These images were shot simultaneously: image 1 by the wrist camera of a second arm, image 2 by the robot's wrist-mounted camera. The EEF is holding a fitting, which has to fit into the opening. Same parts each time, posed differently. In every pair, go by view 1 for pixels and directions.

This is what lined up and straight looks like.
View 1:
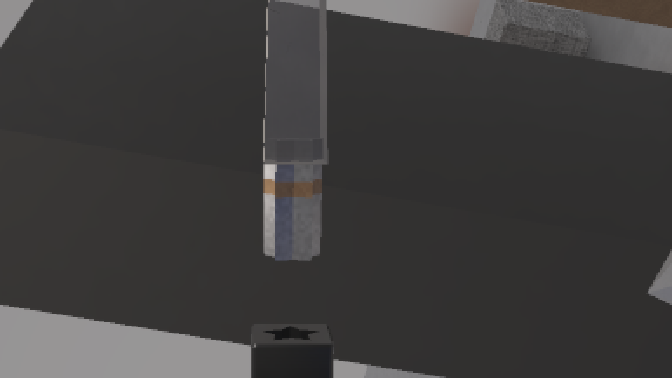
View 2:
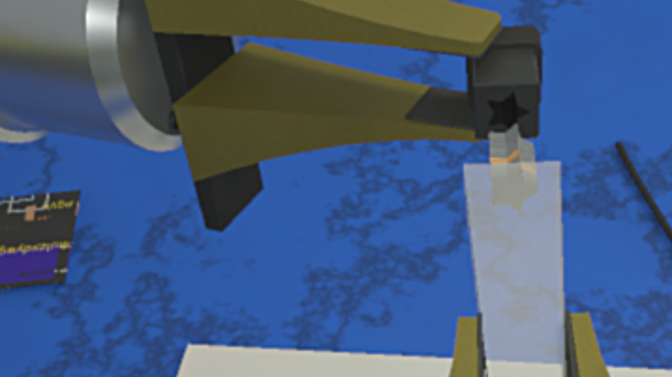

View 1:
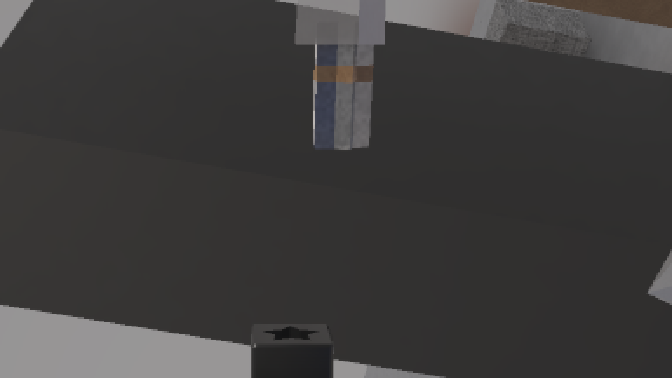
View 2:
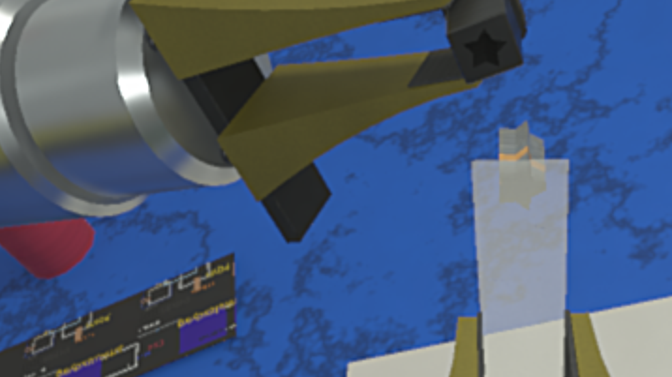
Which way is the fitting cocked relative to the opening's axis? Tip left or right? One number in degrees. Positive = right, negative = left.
-0.2
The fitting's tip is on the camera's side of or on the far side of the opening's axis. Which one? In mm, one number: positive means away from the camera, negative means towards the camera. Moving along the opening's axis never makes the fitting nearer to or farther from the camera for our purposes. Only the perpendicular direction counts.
+4.3
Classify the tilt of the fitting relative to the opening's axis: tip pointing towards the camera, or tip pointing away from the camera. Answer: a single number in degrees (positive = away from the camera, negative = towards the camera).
+2.1
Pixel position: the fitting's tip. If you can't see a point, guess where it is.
(338, 147)
